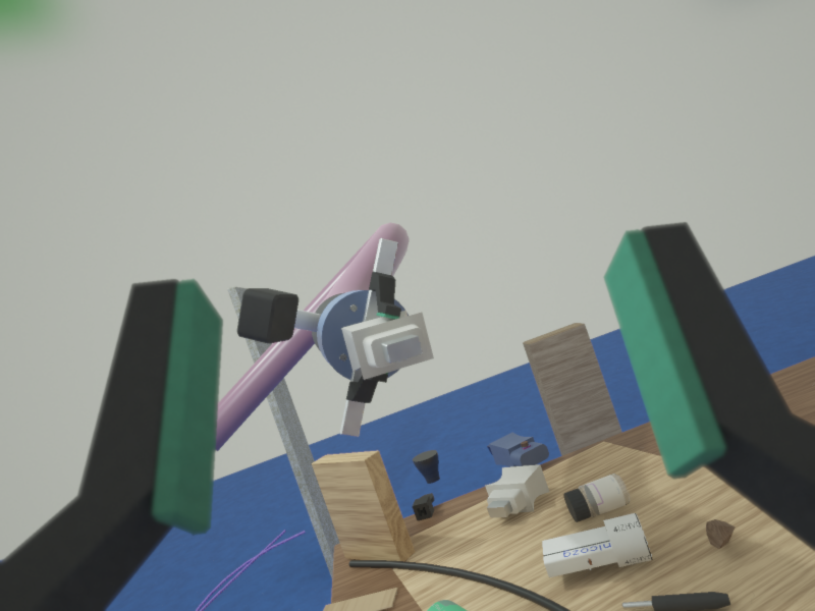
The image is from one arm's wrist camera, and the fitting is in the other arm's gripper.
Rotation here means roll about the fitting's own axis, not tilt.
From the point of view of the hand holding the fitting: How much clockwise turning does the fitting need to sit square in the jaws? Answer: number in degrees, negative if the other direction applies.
-26

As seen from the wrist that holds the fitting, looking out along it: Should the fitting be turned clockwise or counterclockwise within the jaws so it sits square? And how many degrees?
Counterclockwise, 26°

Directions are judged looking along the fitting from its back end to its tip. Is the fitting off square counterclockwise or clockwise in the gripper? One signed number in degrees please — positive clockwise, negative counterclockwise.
26

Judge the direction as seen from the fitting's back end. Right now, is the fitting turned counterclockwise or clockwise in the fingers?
Clockwise
